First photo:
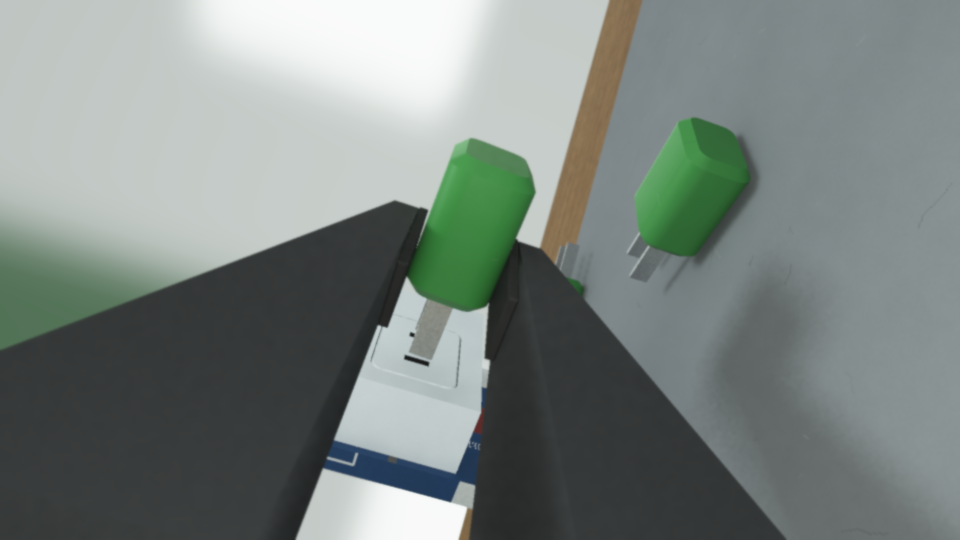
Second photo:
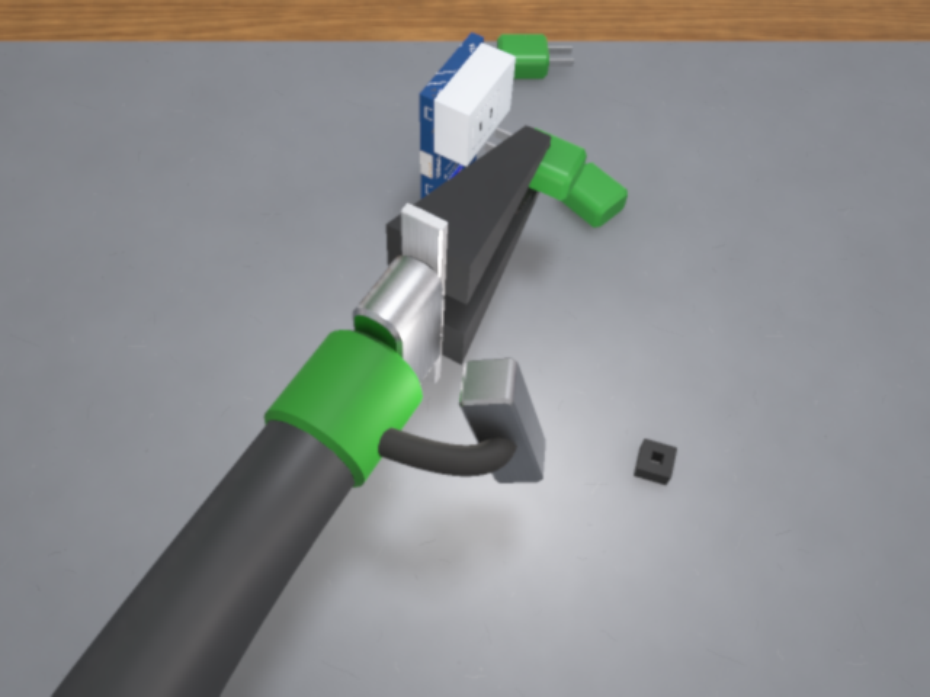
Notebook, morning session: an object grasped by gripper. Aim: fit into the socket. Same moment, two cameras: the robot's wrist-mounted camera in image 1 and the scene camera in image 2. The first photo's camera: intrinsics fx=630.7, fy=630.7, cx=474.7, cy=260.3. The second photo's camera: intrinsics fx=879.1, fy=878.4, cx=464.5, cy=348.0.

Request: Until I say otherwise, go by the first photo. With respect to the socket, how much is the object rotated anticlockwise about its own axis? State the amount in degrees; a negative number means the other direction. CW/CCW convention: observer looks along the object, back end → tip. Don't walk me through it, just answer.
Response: -2
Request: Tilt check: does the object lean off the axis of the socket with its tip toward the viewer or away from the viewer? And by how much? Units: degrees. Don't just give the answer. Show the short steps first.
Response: Tip at (422, 344)
50 mm back along its center line: (491, 171)
If it were straight, that would be at (483, 171)
The difference has a component of 2.4 px away from the viewer
At about 1.08 px/mm, that's 2.4 / 1.08 = 2.2 mm
Its back end leans asin(2.2 / 50) = 3° that way, so its tip points toward the viewer
=> toward, 3°
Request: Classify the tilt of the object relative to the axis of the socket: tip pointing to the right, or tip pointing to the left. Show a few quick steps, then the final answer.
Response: Tip at (422, 344)
50 mm back along its center line: (491, 171)
If it were straight, that would be at (483, 171)
The difference has a component of 8.6 px to the right
At about 4.21 px/mm, that's 8.6 / 4.21 = 2.0 mm
Its back end leans asin(2.0 / 50) = 2° that way, so its tip points to the left
=> left
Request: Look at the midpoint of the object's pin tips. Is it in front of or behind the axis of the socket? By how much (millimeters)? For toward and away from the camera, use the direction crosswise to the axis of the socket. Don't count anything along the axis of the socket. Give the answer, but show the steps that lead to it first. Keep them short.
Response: The first photo: tip at (422, 344), socket at (419, 348)
The second photo: tip at (489, 138), socket at (485, 119)
Let g be the gap along the axis, d the offset away from the first photo's camera, and s the offset to the right in the first photo
s ≈ 0.6 mm
In the first photo it looks 1.5 mm out along the axis: 0.85 g + 0.53 d = 1.5
In the second photo it looks 8.7 mm across the axis (down is positive): -0.69 d + 0.72 s = 8.7
Solving: g = 9.2 mm, d = -12.0 mm
=> in front, 12.0 mm
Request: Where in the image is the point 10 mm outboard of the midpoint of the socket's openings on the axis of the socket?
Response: (429, 320)
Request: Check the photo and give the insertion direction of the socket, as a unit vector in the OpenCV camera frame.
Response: [-0.32, 0.87, 0.39]
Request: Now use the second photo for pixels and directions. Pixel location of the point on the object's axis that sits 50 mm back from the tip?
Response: (570, 173)
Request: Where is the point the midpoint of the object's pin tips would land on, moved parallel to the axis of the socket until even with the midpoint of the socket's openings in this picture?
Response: (475, 132)
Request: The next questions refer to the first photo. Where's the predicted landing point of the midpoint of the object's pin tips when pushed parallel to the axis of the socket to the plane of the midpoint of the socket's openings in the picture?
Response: (413, 371)
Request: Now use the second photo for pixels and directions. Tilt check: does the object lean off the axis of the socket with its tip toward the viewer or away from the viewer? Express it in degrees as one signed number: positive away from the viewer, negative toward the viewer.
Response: -4
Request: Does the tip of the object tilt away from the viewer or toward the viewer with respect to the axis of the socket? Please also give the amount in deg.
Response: toward, 4°
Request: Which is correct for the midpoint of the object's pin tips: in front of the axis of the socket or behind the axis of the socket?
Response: in front
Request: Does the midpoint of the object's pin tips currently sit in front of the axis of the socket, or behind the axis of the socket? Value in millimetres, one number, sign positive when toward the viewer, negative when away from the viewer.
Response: 8.2
